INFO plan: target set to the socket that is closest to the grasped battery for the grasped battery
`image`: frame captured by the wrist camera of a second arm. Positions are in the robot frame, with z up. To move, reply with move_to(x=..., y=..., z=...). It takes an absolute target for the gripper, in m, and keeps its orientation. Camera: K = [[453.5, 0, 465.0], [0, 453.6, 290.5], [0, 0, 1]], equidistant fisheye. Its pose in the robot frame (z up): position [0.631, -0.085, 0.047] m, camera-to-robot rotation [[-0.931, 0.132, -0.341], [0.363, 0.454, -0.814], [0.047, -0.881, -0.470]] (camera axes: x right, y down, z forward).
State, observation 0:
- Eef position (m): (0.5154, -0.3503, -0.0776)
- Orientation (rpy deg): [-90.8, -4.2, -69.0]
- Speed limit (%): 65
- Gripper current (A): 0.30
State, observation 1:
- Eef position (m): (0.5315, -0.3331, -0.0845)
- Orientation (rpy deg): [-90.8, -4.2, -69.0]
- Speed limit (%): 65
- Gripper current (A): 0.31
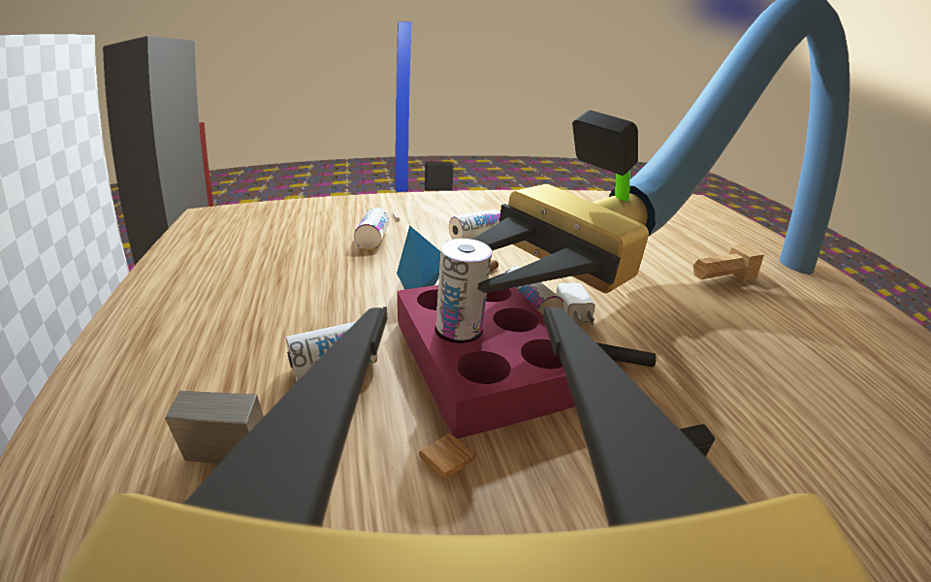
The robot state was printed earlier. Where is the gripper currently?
(0.5315, -0.3331, -0.0845)
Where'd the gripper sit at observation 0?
(0.5154, -0.3503, -0.0776)
